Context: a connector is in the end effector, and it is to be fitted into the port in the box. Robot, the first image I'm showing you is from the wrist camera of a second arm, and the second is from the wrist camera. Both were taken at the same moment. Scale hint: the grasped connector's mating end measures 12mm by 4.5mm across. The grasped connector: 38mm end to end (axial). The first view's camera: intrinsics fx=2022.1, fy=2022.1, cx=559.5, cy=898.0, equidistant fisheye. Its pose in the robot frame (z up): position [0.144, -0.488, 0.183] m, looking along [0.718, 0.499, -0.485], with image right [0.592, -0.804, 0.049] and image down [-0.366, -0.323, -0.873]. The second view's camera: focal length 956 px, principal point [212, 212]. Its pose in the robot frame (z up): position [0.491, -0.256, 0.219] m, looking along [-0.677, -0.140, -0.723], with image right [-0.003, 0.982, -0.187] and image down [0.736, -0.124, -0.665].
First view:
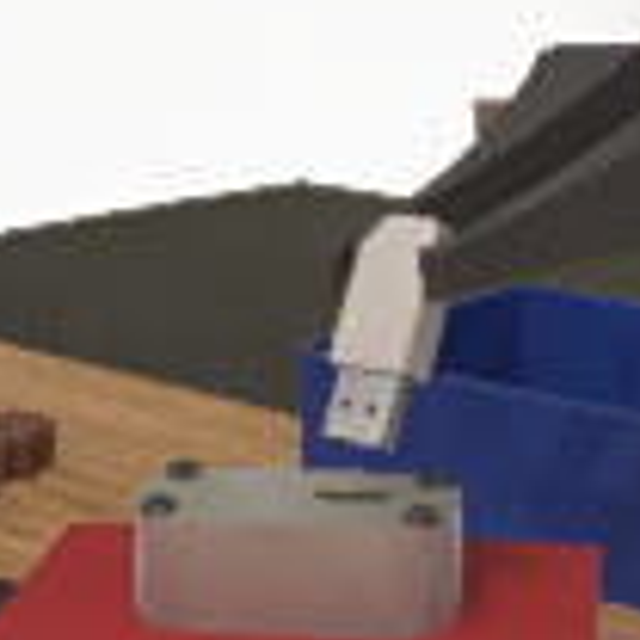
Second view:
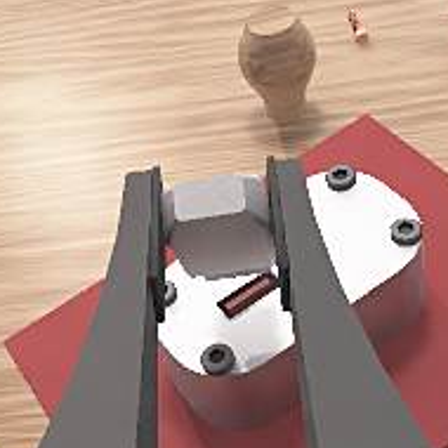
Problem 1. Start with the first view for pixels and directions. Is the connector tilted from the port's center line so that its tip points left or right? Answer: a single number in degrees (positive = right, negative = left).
-14
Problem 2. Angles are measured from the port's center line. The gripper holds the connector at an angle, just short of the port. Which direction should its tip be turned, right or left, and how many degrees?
Right, 14 degrees
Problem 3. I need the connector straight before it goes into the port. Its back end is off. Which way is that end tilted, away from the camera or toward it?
Away from the camera.
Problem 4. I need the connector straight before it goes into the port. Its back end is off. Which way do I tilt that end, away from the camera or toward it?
Toward the camera.
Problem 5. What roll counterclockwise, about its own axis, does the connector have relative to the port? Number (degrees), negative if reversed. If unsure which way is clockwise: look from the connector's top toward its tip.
-31
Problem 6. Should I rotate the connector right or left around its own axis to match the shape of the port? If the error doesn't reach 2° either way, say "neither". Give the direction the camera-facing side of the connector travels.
right
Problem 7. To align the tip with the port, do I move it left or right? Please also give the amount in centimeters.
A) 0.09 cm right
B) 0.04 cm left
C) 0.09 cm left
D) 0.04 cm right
C
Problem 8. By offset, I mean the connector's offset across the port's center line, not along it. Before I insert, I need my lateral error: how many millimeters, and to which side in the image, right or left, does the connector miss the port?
0.9 mm, right
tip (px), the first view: [357, 443]
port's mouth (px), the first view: [351, 496]
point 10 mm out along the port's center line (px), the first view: [352, 438]
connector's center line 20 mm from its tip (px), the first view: [389, 327]
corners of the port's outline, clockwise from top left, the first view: [316, 490], [390, 494], [387, 503], [312, 499]
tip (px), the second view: [237, 265]
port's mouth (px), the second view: [249, 293]
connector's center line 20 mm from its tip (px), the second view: [224, 233]
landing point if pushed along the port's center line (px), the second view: [246, 296]
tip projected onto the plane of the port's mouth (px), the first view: [357, 496]
